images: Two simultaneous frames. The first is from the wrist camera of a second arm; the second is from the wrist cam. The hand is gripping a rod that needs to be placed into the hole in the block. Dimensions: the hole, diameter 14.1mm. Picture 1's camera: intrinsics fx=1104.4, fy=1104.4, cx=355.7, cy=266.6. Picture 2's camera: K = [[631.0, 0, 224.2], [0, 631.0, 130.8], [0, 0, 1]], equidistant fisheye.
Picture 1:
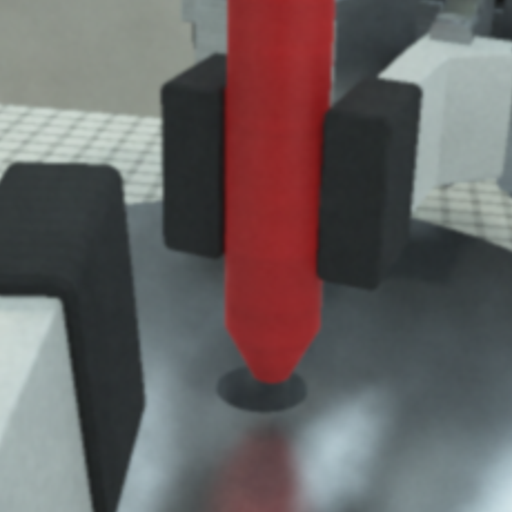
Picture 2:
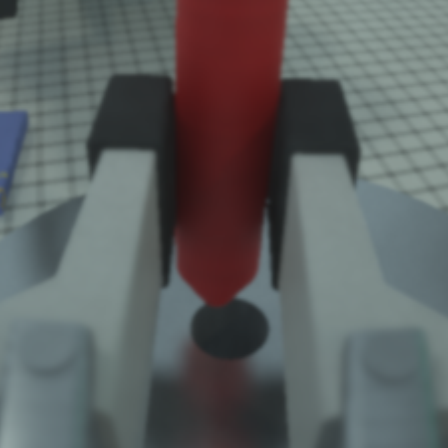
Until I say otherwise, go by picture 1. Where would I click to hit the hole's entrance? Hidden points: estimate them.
[262, 388]
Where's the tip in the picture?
[271, 373]
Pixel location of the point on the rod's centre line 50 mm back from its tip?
[280, 36]
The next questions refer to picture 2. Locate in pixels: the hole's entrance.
[229, 327]
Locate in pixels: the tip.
[215, 294]
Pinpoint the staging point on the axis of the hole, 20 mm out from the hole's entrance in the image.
[233, 250]
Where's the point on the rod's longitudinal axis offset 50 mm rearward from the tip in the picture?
[230, 35]
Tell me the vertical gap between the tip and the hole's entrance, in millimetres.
5 mm
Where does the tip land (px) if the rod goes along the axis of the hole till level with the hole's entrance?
[215, 312]
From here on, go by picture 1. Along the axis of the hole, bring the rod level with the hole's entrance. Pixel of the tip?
[269, 402]
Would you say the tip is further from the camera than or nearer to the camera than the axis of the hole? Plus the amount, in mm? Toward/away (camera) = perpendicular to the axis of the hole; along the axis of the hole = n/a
nearer, 4 mm
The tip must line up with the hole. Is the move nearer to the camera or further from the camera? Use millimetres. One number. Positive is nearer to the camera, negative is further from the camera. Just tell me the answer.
-4
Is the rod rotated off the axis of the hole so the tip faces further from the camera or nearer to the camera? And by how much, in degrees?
nearer, 1°
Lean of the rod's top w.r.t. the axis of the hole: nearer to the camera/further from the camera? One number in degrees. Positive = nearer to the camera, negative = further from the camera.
-1
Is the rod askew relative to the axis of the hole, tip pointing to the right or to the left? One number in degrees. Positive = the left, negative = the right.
-1
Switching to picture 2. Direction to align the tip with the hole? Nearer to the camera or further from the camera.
nearer
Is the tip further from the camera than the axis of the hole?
yes
